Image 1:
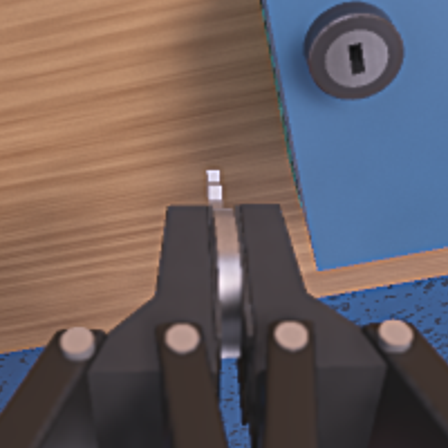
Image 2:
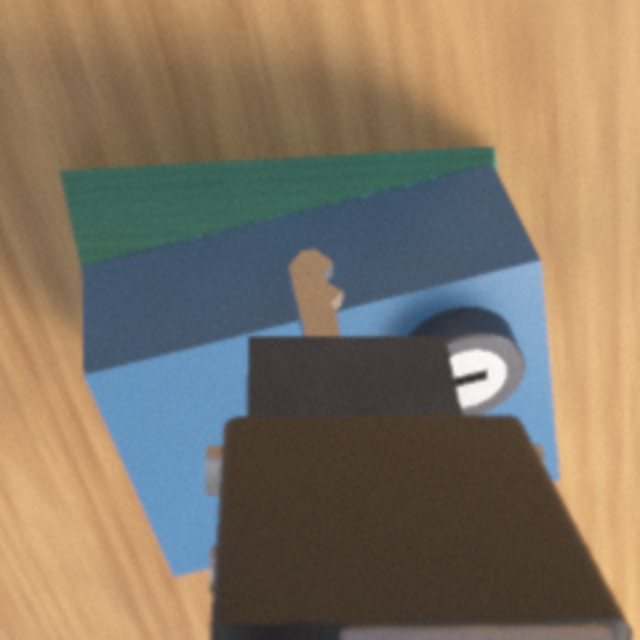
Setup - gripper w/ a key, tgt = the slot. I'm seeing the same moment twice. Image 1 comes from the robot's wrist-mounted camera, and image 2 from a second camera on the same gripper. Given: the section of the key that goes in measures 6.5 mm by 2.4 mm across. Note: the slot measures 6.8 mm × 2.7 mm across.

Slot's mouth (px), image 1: [356, 58]
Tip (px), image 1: [212, 173]
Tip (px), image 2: [308, 256]
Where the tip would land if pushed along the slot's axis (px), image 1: [212, 173]
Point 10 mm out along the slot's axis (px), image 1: [367, 81]
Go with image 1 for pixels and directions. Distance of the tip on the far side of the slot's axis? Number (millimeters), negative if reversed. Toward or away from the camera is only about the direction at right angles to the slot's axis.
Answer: 18
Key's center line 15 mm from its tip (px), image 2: [327, 330]
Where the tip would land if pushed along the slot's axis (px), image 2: [308, 255]
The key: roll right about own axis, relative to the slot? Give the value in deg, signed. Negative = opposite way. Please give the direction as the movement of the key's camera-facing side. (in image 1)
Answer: 12
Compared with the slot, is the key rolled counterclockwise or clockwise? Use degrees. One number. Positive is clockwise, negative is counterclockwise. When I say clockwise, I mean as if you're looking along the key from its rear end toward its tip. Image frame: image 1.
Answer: 12
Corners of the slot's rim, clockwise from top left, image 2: [446, 378], [487, 368], [488, 379], [448, 389]
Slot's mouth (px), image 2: [467, 379]
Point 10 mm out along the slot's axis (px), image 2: [485, 426]
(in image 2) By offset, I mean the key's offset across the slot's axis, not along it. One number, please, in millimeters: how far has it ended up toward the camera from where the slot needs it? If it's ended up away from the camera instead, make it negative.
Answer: +35 mm
